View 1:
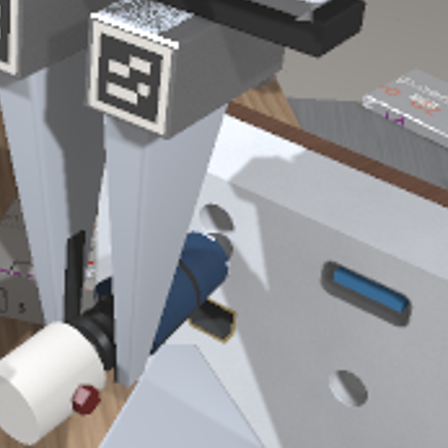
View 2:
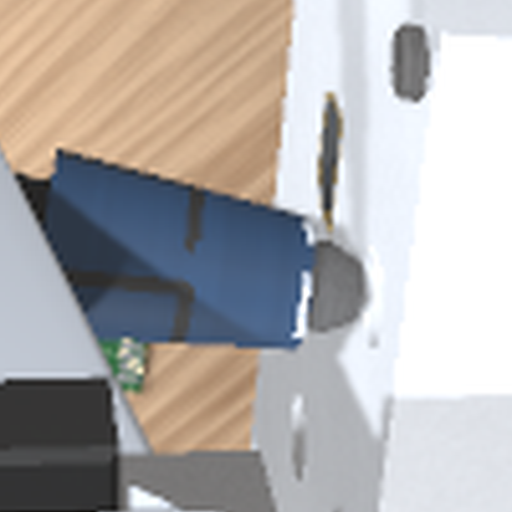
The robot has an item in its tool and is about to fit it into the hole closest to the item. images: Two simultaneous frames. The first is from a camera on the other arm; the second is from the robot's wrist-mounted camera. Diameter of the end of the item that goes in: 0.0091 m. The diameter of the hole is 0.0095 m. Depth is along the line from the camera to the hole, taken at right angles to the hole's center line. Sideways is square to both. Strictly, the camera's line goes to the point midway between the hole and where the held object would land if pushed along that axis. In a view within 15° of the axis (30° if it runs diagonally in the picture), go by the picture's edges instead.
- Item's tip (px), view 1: [222, 244]
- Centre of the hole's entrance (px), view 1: [216, 223]
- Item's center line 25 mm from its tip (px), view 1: [148, 301]
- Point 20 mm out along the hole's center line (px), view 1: [162, 264]
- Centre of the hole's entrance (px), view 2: [371, 297]
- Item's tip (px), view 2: [356, 291]
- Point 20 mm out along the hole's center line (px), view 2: [170, 286]
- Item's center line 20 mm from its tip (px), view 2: [162, 260]
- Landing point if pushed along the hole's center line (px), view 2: [361, 292]
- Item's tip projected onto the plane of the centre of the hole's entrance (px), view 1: [224, 243]
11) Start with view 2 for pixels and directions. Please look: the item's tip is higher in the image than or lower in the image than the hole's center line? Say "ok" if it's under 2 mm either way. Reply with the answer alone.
ok
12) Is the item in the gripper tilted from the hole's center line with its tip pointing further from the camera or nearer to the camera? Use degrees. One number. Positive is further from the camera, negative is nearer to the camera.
-2
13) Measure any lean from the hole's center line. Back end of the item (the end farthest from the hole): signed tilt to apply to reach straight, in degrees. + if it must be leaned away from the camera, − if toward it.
-2°
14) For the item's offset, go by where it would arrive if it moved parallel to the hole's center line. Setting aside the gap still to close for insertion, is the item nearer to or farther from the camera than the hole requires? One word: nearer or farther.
farther
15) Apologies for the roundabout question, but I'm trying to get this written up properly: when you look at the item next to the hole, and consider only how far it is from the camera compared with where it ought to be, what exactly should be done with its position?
Move it closer to the camera
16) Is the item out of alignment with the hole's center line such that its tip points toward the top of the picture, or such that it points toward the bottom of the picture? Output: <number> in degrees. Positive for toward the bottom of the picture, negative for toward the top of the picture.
6
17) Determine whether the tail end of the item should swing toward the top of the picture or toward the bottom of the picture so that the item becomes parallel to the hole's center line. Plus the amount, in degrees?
Down, 6 degrees
